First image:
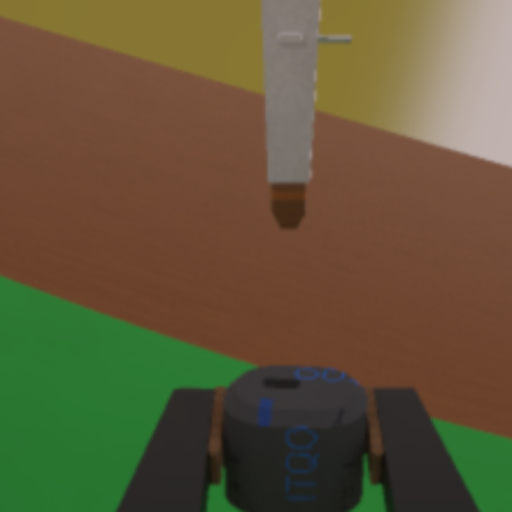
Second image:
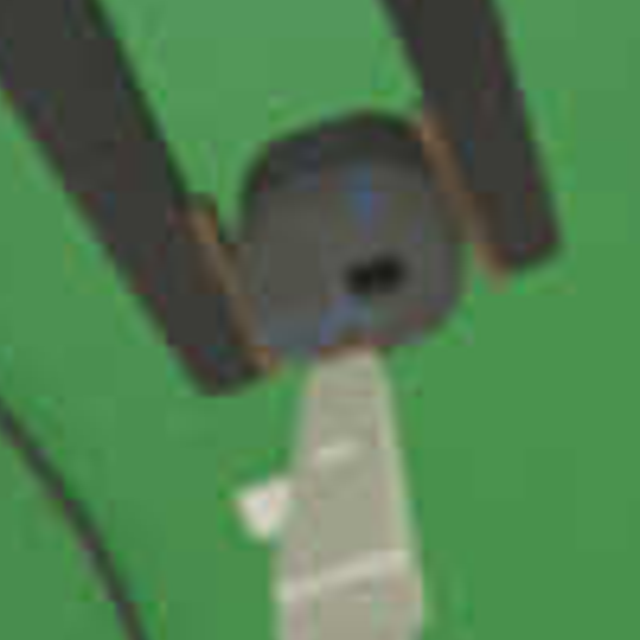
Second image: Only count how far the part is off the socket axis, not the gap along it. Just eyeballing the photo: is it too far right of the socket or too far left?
It's too far left.
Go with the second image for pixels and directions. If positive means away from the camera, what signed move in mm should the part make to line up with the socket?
+4.1 mm
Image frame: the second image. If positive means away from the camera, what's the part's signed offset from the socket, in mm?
-4.1 mm
